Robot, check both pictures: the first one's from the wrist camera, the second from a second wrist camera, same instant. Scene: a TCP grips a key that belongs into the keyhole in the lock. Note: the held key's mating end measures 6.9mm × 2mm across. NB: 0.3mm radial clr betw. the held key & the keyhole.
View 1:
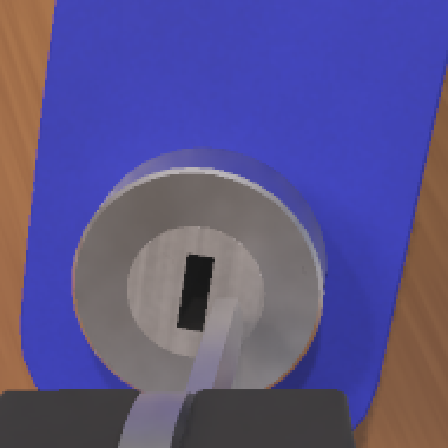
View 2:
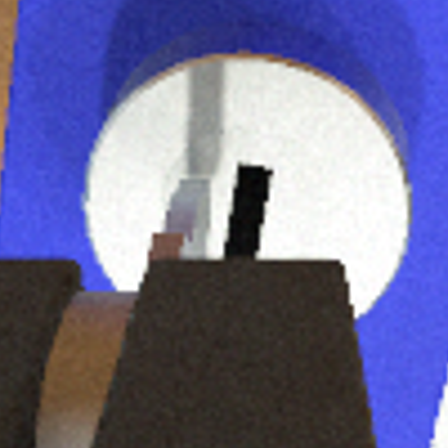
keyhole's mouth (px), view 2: (247,212)
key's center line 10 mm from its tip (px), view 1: (219,365)
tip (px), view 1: (231,322)
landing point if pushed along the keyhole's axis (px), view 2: (198,182)
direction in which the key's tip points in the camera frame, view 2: [0.00, -0.42, 0.91]

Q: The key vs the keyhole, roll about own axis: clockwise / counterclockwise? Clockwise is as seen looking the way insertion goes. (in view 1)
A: counterclockwise
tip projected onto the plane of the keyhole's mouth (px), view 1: (233,316)
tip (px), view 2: (196,191)
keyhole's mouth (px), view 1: (195,293)
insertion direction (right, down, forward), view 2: [0.00, -0.42, 0.91]

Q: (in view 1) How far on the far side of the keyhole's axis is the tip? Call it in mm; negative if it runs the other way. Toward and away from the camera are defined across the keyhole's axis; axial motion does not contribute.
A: 1.0

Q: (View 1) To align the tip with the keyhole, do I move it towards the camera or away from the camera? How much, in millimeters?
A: towards, 1.0 mm

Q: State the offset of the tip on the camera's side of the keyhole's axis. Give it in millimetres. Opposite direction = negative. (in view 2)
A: 1.4

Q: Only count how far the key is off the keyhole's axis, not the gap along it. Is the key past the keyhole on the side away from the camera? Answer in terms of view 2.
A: No
